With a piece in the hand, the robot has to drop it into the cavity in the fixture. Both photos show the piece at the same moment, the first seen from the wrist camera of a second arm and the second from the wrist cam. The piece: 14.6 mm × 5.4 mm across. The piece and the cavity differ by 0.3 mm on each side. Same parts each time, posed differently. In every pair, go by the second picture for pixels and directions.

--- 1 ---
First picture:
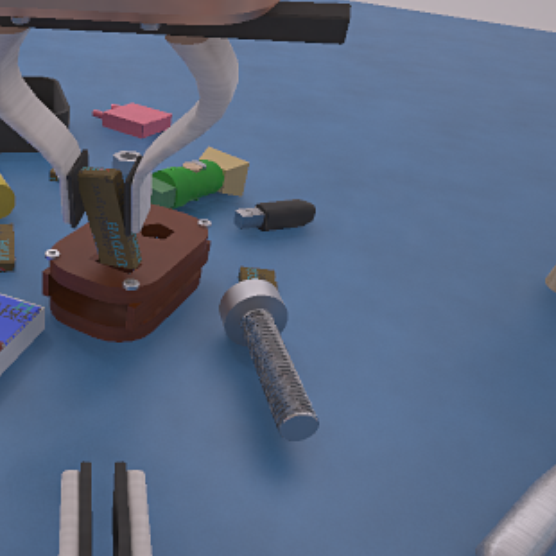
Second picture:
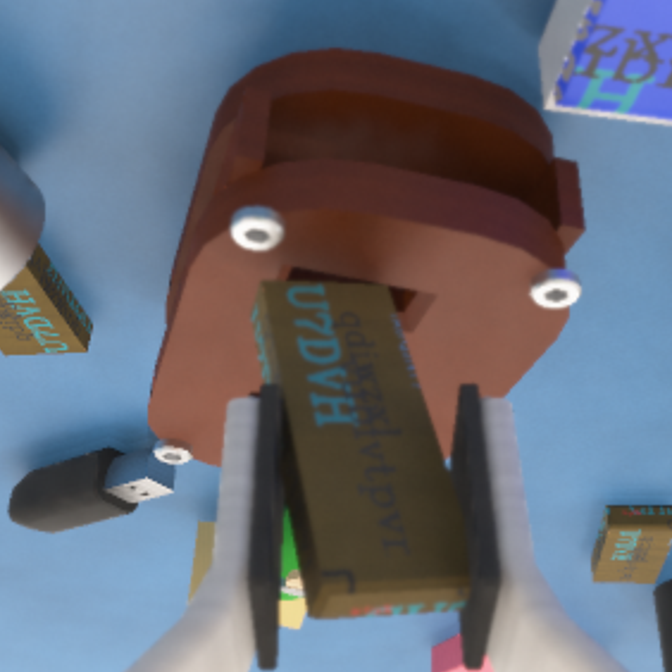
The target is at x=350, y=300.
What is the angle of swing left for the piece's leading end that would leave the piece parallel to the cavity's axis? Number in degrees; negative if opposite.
-14

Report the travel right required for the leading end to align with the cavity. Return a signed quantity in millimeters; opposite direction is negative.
4

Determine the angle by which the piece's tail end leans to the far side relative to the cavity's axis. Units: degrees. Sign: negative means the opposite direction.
-11

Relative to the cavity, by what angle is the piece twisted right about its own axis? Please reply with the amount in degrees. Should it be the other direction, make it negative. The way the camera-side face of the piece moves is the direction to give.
0

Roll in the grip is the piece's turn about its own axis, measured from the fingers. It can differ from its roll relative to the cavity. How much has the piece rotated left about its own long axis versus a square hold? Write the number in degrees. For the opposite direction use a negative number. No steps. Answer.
-15

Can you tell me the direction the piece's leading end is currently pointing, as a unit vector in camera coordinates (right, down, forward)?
[-0.20, -0.66, 0.73]

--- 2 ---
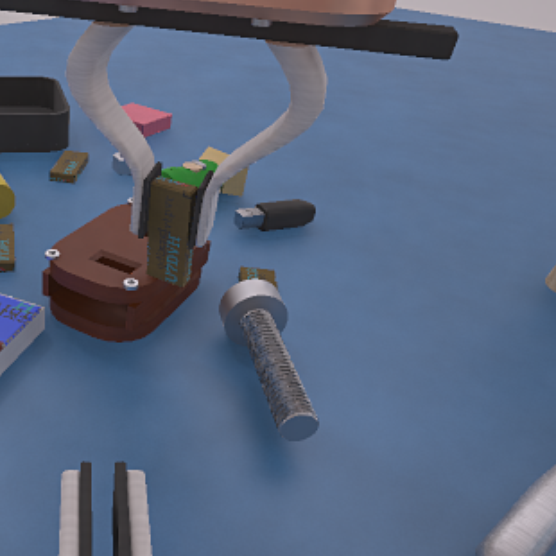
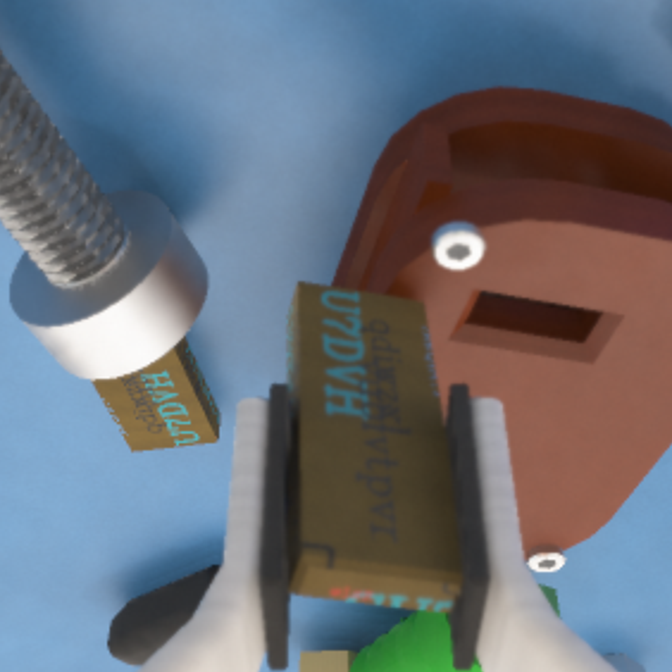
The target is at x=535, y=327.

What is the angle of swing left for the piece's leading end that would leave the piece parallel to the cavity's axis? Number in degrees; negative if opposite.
-3

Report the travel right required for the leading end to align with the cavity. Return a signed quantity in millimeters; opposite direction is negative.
20

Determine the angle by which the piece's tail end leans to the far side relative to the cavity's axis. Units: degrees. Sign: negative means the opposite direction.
-7

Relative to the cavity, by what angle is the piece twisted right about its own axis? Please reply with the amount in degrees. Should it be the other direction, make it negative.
0

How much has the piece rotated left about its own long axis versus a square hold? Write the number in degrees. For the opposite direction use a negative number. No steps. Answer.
-14

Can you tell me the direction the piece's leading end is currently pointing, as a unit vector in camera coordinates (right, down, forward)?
[-0.04, -0.57, 0.82]

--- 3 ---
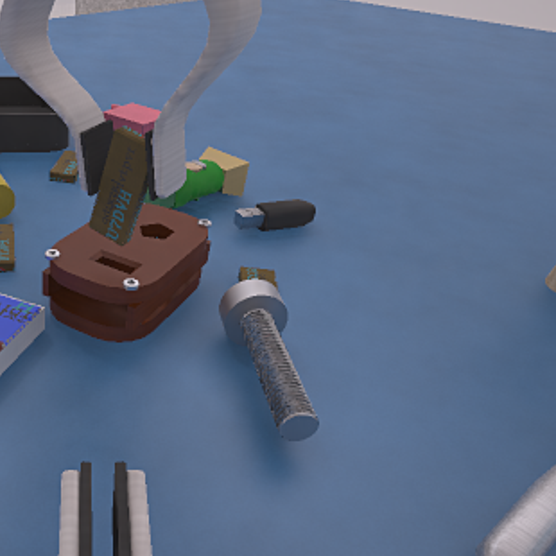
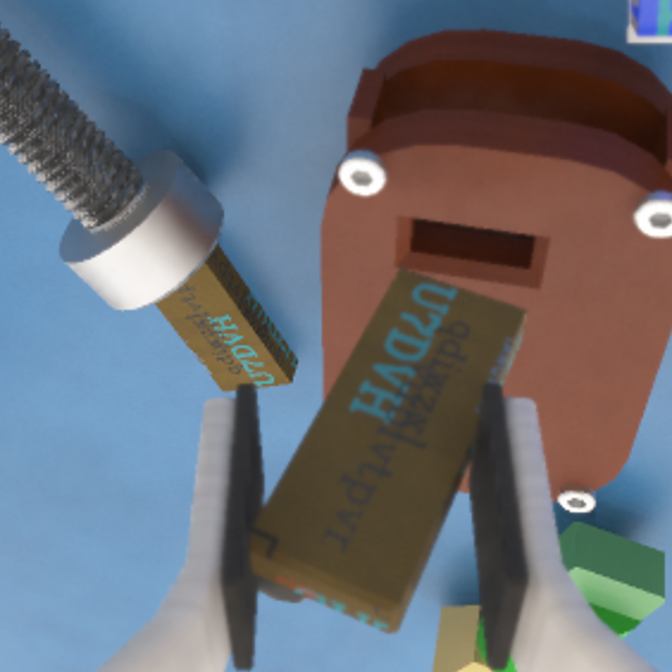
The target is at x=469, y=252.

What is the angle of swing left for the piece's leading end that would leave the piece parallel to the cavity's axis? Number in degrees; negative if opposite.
13

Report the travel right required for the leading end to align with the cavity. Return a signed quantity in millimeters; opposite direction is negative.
0

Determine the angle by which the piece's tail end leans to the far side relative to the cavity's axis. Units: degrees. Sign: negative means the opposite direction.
1

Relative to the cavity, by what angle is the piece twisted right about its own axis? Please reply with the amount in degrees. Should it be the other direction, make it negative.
0

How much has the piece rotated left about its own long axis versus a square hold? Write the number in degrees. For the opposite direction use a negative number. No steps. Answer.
0

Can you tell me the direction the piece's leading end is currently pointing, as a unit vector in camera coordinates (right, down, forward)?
[0.42, -0.63, 0.65]

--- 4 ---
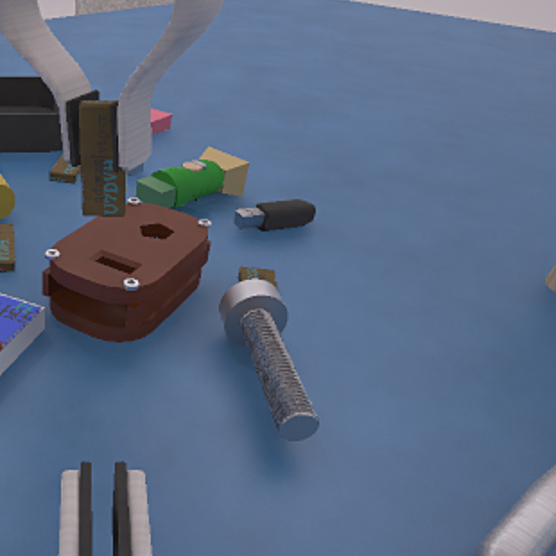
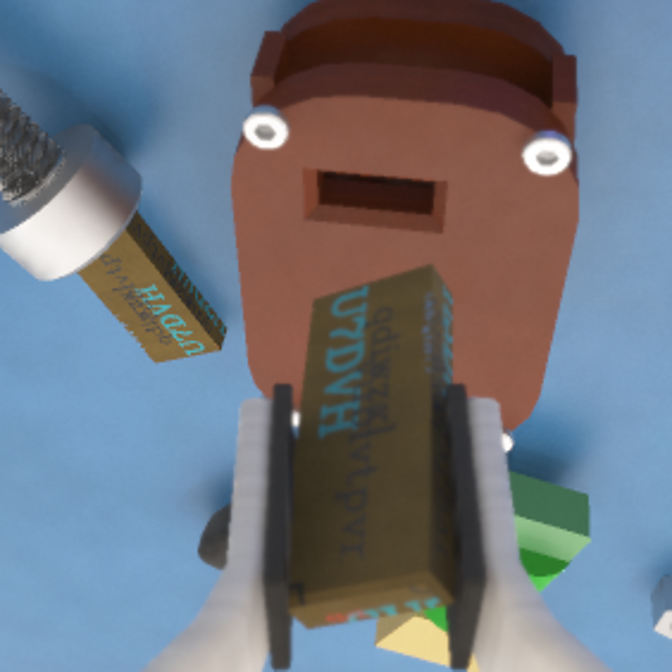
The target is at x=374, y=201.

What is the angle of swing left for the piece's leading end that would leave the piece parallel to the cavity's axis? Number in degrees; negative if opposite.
-4

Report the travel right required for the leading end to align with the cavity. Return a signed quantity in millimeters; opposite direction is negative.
-3

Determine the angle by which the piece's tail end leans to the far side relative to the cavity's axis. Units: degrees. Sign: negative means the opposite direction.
-1

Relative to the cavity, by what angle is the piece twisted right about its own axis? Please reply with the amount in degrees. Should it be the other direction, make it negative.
-28

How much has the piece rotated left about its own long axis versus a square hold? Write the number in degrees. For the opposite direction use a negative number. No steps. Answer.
28

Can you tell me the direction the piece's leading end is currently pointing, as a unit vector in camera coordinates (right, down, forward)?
[0.07, -0.67, 0.74]
